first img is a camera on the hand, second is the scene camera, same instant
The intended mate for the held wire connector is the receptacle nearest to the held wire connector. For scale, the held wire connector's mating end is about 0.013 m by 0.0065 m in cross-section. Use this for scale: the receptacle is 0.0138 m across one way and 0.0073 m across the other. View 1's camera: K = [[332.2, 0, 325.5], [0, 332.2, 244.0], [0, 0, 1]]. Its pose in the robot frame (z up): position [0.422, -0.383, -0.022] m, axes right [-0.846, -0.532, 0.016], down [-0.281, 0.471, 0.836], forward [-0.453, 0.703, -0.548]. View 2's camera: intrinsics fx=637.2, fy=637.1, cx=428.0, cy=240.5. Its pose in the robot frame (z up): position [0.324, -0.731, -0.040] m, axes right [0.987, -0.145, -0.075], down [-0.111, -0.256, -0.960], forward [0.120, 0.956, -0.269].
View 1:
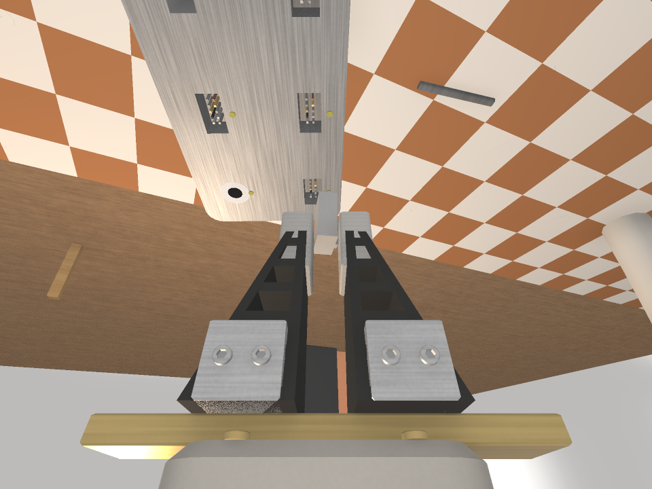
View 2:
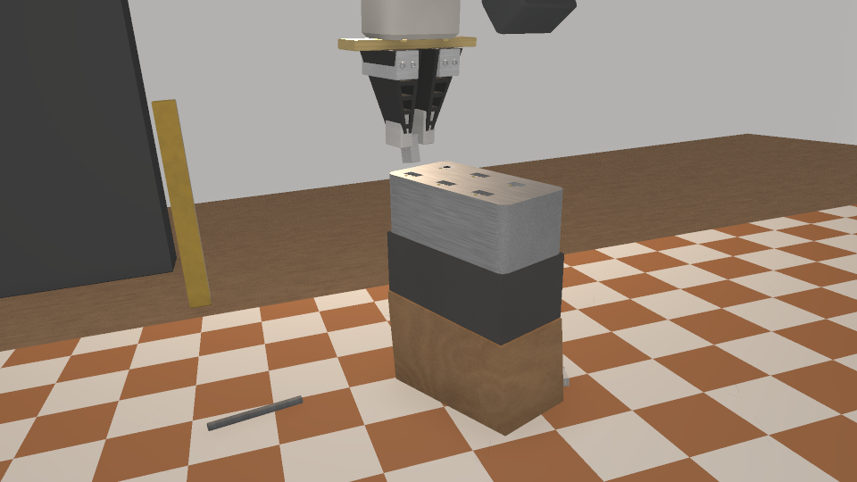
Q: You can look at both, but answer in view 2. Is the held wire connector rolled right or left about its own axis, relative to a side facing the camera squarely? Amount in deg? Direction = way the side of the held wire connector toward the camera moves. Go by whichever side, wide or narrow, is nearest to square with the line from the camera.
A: 30° right
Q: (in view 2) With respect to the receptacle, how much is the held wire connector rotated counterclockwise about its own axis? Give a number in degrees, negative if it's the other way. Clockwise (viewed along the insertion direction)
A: -8
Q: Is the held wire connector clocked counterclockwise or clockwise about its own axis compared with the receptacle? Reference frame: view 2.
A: Clockwise
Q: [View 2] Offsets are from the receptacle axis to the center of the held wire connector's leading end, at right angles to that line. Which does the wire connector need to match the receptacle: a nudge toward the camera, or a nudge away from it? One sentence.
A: It needs a nudge away from the camera.
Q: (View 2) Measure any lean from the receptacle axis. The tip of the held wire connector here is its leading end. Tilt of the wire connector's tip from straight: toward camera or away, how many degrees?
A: Toward, 10°
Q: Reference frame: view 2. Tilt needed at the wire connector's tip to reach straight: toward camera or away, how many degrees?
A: Away, 10°
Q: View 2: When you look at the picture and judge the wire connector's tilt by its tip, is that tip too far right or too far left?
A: The tip is too far right.
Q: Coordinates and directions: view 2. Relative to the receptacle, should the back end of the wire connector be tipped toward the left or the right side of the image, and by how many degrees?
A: Toward the right side, 6 degrees
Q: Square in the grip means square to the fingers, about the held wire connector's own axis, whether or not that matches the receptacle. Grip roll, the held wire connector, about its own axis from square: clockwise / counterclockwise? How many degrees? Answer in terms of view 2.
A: 8° clockwise
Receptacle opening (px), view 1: (313, 192)
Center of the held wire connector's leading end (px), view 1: (325, 201)
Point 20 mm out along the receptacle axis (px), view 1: (312, 229)
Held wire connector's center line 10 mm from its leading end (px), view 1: (325, 224)
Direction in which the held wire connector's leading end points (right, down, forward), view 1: [0.02, -0.89, 0.46]
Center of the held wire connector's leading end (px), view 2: (411, 162)
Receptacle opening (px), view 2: (413, 174)
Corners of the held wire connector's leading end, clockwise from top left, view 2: (402, 163), (410, 162), (420, 161), (412, 162)
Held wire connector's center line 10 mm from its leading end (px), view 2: (409, 147)
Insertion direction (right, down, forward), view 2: [0.02, 0.94, 0.34]
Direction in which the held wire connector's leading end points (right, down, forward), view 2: [0.12, 0.98, 0.17]
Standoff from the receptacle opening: 9.8 mm
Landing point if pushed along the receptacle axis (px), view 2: (411, 176)
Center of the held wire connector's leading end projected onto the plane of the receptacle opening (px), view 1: (325, 183)
